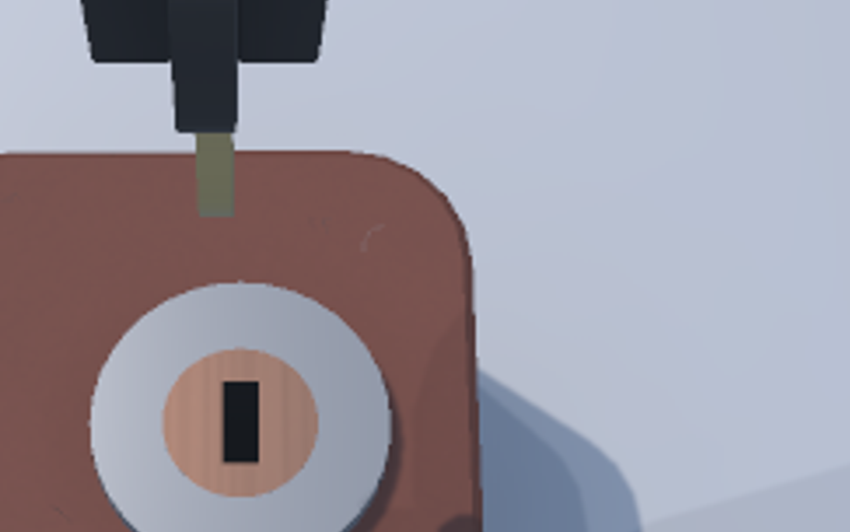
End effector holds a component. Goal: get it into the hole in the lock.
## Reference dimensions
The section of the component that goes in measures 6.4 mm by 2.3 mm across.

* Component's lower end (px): [216, 203]
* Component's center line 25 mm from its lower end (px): [210, 36]
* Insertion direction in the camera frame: [0.00, 0.39, 0.92]
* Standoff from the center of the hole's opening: 32.7 mm
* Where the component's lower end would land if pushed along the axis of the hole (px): [222, 364]
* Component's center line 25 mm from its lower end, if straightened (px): [210, 37]
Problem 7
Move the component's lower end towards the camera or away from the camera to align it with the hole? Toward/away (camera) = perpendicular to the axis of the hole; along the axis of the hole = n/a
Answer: Towards
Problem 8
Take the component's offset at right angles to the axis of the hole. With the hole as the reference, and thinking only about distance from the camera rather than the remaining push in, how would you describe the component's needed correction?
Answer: Closer to the camera
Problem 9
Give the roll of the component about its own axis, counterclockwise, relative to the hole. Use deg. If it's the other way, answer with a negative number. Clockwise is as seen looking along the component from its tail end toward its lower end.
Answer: 0
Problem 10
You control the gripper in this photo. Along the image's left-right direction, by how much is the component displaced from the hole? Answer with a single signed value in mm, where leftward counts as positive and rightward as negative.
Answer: +1.2 mm
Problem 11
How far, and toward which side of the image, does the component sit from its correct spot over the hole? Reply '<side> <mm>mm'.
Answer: left 1.2mm
